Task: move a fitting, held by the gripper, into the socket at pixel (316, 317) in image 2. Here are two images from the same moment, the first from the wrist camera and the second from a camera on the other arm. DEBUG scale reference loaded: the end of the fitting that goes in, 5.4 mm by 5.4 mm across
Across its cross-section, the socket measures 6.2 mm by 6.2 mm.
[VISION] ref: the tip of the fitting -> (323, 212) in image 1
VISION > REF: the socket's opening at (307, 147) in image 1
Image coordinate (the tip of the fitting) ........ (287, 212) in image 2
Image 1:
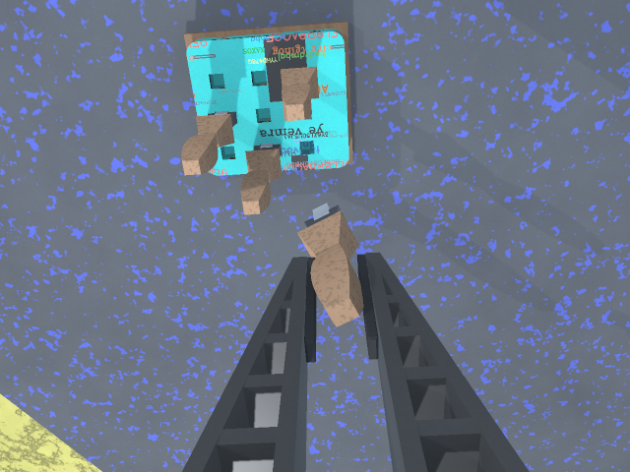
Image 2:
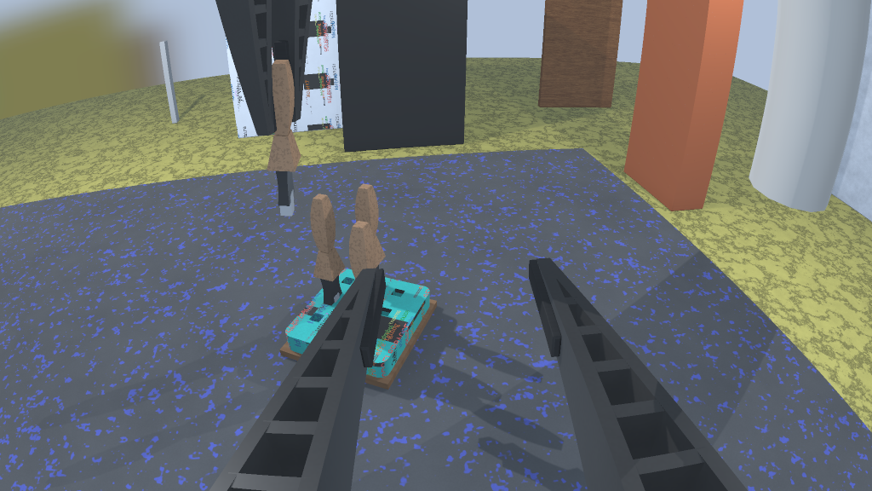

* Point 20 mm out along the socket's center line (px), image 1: (306, 162)
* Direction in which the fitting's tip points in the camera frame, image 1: [-0.04, -0.34, 0.94]
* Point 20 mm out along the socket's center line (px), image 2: (311, 287)
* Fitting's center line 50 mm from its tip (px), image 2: (281, 110)
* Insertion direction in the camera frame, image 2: [-0.01, 0.85, 0.53]
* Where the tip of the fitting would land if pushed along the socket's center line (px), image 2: (306, 324)
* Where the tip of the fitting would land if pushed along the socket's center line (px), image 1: (322, 151)
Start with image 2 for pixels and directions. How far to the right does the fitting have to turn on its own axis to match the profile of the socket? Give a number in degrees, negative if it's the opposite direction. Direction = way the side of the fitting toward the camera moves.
-23
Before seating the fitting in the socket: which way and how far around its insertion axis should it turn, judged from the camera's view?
clockwise 23°
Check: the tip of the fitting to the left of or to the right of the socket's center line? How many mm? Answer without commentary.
Left, 5.8 mm
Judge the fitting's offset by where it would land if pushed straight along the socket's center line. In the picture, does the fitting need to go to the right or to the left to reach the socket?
It needs to go to the right.
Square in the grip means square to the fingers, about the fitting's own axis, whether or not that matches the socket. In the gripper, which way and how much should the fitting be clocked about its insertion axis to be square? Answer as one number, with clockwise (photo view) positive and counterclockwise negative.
23°
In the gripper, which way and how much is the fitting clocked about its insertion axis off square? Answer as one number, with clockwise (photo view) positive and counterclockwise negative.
-23°
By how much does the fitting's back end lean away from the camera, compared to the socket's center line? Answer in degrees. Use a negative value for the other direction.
-7
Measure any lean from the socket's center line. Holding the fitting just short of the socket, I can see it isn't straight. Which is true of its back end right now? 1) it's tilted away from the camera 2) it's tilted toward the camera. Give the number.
2
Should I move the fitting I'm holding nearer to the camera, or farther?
I should move it farther.
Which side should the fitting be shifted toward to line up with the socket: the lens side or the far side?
the far side
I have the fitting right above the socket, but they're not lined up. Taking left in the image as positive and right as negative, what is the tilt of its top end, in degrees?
-4°
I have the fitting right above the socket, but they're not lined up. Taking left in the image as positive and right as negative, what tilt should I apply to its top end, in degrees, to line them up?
4°
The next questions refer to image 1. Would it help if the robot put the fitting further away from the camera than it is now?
No
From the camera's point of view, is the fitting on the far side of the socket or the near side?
The far side
